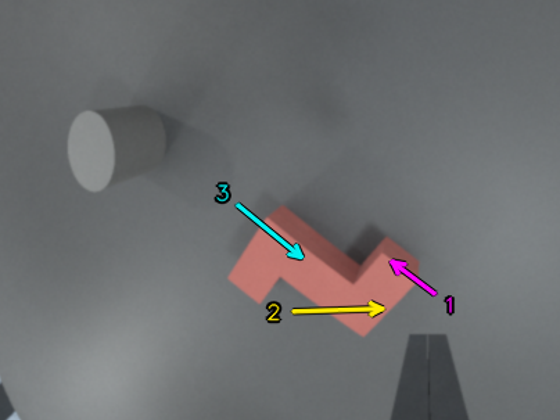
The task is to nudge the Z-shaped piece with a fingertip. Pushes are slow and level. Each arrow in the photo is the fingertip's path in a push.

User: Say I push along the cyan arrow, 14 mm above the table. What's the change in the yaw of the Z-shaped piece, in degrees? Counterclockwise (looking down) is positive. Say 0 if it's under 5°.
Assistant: 0
